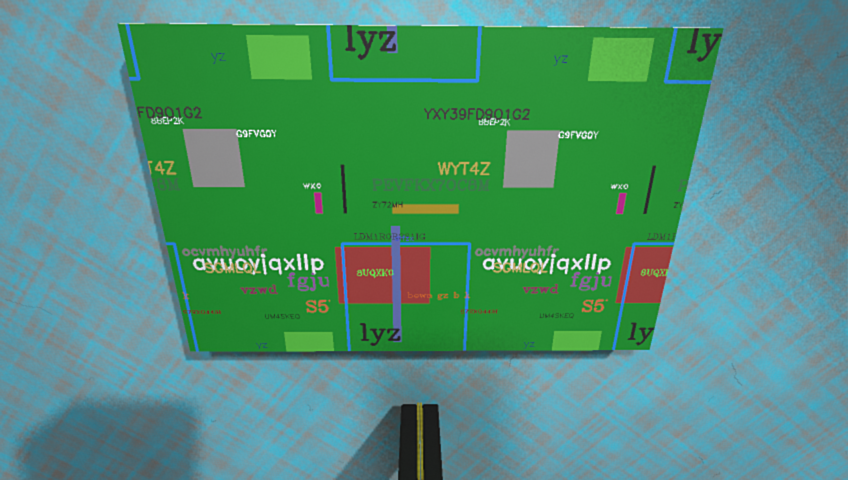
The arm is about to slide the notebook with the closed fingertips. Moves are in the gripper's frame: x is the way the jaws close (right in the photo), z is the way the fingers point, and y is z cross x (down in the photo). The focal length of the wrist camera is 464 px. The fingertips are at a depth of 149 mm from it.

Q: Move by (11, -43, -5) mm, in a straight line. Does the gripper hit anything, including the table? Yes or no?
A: Yes

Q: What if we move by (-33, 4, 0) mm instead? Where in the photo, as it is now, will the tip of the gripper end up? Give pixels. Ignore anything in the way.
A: (317, 427)

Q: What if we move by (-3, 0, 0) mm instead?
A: (409, 417)

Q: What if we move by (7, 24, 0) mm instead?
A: (440, 472)

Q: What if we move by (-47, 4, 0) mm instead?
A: (272, 428)
